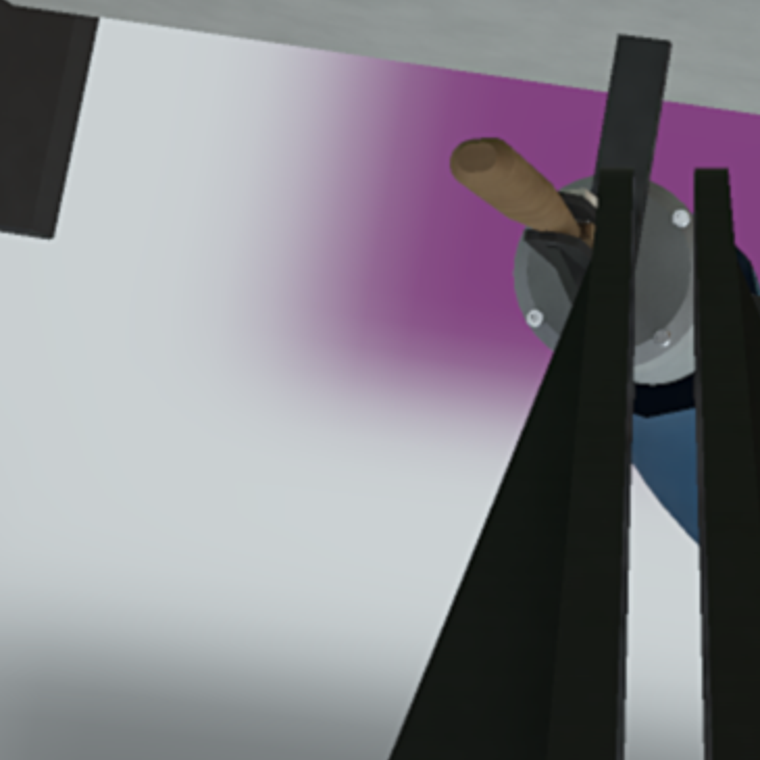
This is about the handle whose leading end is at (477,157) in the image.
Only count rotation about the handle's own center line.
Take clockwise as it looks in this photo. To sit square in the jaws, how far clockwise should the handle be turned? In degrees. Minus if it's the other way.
13

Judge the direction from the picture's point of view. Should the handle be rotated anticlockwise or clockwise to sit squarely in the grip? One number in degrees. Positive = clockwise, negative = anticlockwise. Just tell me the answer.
13
